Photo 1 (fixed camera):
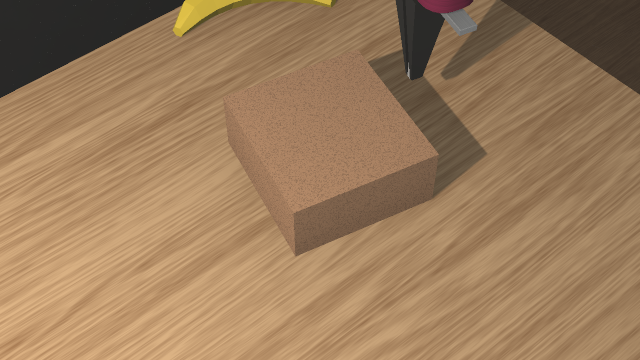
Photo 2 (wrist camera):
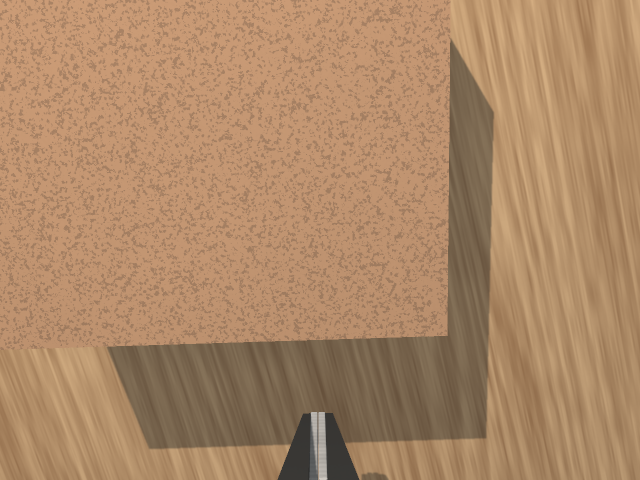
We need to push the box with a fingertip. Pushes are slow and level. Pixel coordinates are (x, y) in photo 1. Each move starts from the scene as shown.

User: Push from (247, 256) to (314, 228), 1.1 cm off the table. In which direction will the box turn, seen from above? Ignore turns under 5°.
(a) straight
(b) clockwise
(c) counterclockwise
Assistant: c

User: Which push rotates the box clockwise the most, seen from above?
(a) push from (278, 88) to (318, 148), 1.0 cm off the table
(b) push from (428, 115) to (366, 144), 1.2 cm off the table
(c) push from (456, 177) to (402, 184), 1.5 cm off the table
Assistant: (c)

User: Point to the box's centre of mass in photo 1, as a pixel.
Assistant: (327, 148)

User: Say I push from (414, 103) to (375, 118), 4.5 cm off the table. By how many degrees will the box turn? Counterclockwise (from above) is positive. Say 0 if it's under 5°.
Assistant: 0

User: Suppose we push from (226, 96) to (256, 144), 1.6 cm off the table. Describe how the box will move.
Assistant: It slides, and turns counterclockwise by about 10° (seen from above).

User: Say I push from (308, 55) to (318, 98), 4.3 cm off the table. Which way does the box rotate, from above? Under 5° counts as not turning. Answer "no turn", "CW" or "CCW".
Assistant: no turn

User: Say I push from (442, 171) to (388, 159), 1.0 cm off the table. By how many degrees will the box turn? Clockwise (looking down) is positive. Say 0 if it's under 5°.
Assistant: 0

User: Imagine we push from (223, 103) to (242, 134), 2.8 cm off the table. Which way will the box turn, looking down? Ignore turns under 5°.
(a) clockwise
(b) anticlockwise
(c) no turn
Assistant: b

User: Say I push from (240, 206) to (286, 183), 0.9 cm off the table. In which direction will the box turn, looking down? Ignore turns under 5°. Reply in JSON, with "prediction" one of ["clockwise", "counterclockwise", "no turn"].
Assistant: {"prediction": "no turn"}

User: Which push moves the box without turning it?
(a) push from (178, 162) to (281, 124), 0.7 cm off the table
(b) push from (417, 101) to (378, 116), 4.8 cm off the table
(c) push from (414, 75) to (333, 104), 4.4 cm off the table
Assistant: (b)
